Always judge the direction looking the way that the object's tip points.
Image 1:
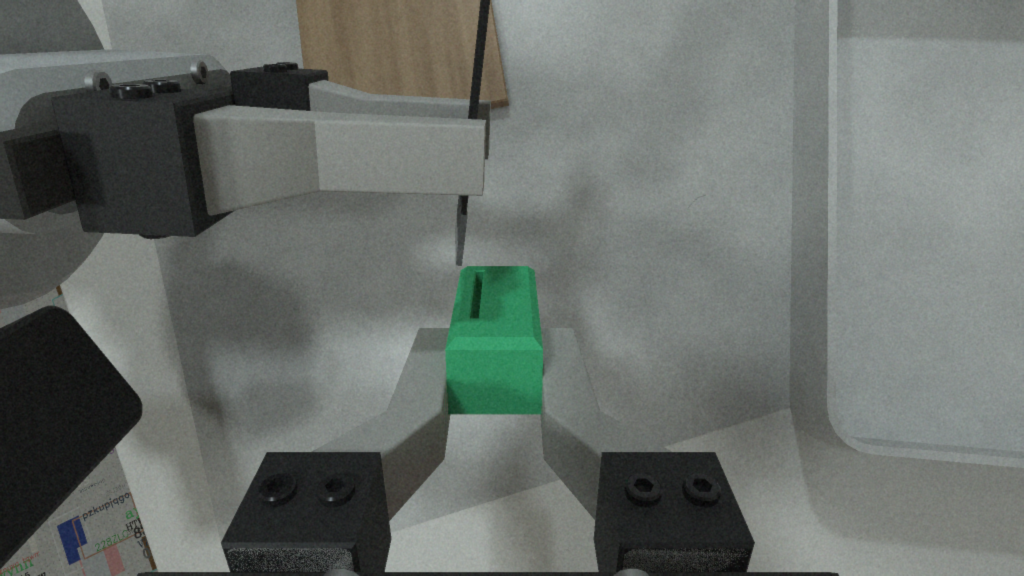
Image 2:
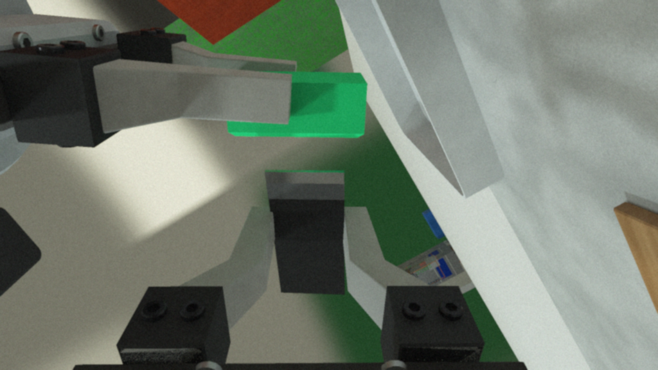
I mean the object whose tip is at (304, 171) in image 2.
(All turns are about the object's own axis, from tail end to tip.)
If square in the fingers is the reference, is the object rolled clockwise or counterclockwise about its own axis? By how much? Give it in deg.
counterclockwise, 5°
